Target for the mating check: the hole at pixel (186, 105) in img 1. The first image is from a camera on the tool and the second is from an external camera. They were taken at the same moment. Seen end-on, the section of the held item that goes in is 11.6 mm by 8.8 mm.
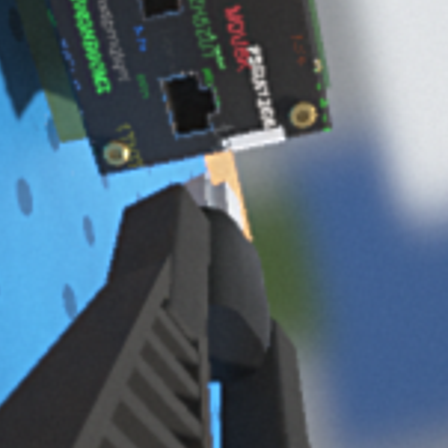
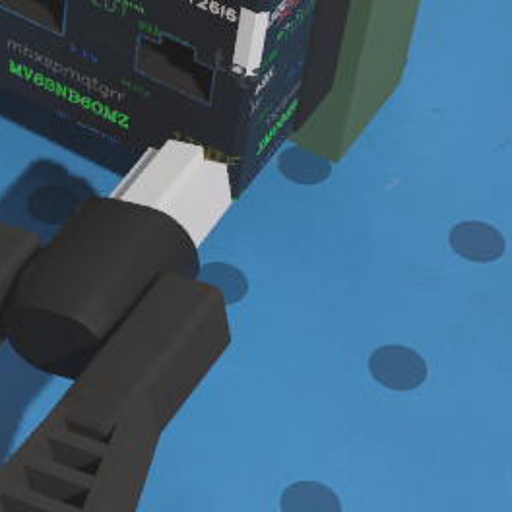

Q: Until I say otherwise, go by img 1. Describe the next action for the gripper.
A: Tilt the held item's rear end 3.4 degrees left, pivoting on its leading end. Turn it 16.1 degrees clockwise, as seen from its rear end. Move the held item 5 mm left and 11 mm toward the camera. Then guide it straight in.
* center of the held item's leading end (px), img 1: x=205, y=203
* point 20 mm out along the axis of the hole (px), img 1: x=180, y=150
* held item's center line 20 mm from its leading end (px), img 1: x=209, y=270
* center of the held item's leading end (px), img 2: x=191, y=173
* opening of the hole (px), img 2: x=174, y=69
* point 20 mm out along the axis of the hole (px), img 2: x=101, y=153
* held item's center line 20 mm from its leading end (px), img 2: x=120, y=262
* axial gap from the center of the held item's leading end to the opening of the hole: 17 mm
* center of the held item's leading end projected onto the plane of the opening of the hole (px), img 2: x=252, y=100
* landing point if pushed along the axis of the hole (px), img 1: x=207, y=160
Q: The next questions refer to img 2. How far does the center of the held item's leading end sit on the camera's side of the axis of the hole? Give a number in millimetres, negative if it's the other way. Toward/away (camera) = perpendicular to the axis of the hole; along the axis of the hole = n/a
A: +6
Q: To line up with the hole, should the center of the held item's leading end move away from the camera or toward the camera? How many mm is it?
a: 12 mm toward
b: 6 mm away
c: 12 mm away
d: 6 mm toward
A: b
